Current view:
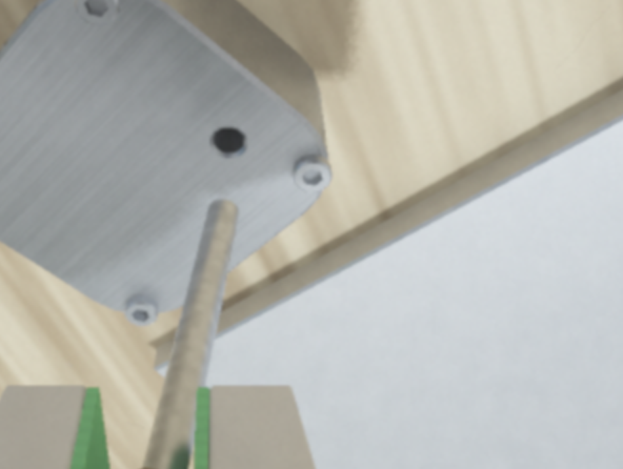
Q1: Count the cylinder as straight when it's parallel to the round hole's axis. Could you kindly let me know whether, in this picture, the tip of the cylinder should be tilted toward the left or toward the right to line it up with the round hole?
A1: The tip should be tilted toward the left.
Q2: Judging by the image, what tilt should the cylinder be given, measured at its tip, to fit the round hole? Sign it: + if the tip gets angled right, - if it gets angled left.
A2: -5°
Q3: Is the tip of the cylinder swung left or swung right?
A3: It's swung right.
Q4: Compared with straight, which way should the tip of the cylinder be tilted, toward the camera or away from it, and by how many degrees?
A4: Away from the camera, 2°
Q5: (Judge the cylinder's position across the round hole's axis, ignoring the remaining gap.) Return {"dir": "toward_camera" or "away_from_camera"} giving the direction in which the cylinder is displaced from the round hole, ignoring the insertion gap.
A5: {"dir": "away_from_camera"}
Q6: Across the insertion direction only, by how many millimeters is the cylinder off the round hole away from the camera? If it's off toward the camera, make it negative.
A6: +2.2 mm
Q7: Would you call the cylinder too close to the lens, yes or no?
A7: No
